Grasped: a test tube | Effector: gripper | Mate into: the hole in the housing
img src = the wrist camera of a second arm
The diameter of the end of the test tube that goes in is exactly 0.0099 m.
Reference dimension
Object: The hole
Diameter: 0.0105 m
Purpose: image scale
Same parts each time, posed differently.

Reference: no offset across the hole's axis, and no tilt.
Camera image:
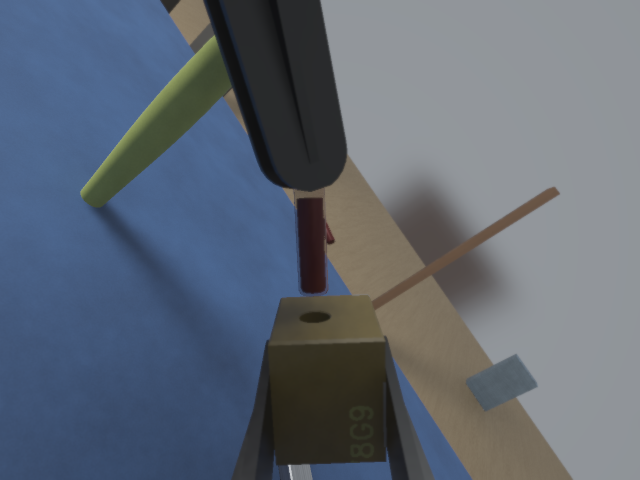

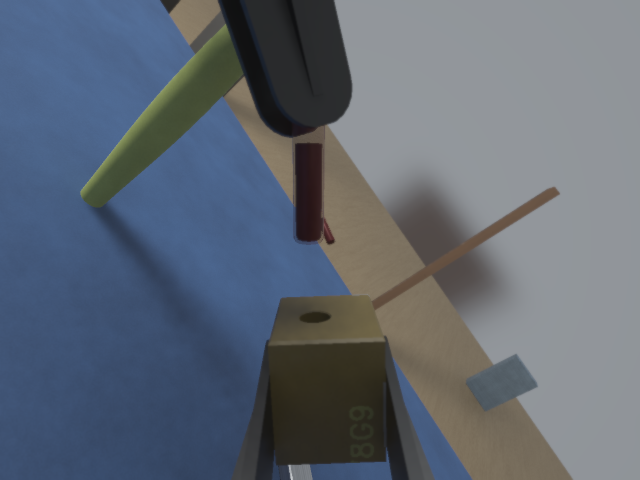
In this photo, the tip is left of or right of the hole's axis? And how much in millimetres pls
left, 1 mm

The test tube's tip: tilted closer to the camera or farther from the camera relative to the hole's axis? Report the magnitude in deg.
farther, 6 deg

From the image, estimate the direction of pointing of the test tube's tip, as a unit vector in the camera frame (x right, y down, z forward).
[-0.01, 0.95, 0.30]

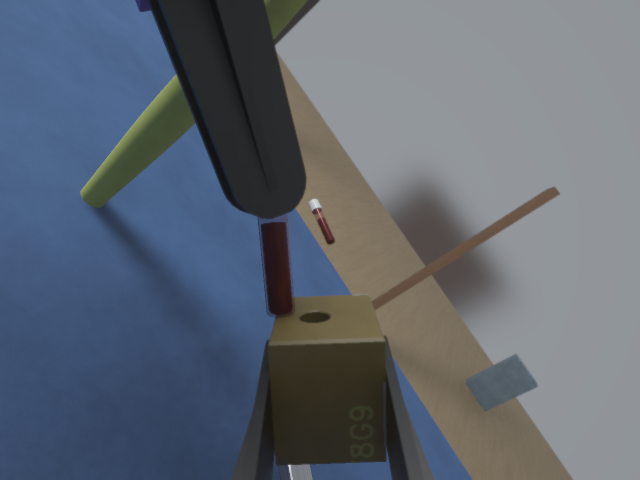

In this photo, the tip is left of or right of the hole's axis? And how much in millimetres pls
left, 11 mm

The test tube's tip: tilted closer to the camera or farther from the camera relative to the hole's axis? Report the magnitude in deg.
closer, 1 deg

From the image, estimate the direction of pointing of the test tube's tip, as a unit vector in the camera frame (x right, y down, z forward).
[0.07, 0.98, 0.19]

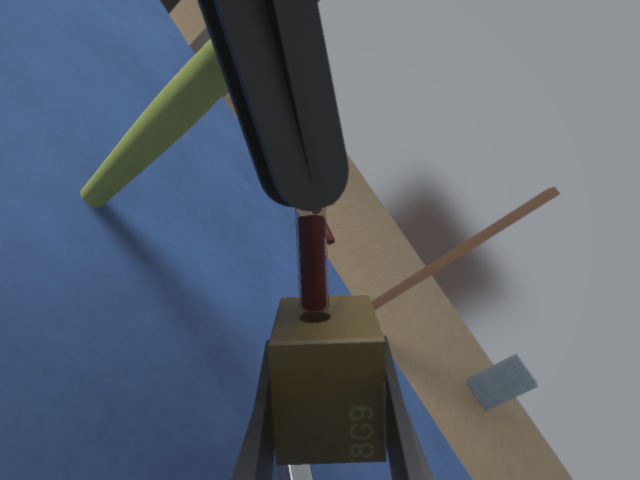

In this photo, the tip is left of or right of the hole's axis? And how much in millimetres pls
0 mm

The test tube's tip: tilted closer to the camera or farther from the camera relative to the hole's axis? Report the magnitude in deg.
farther, 1 deg

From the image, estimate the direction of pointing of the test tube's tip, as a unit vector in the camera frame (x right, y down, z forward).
[0.03, 0.98, 0.21]

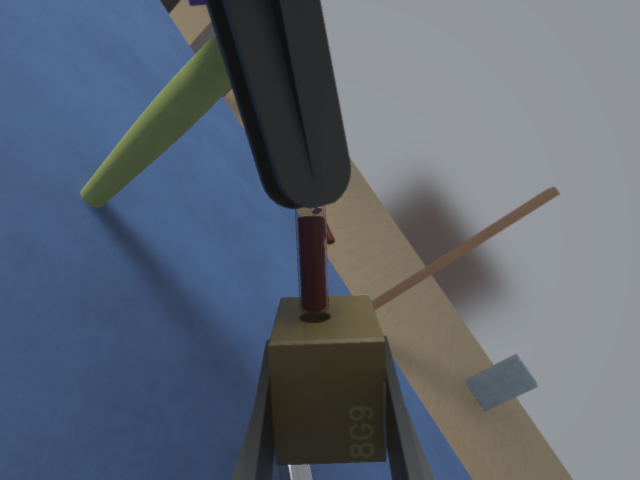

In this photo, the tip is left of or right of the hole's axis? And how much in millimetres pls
0 mm

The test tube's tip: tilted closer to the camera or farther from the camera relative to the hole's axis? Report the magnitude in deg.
0 deg

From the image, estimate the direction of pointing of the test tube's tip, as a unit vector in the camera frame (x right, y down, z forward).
[0.04, 0.98, 0.20]

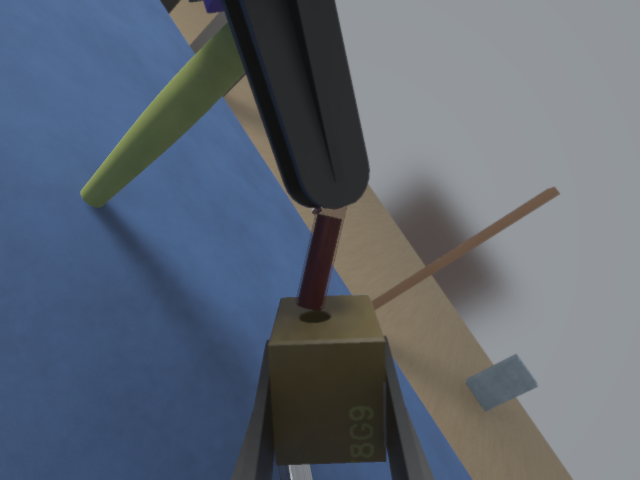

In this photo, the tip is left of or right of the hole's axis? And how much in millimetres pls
left, 2 mm

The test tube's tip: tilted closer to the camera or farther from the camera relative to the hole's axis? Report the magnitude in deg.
closer, 8 deg

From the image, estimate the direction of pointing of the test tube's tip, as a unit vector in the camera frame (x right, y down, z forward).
[-0.22, 0.97, 0.05]
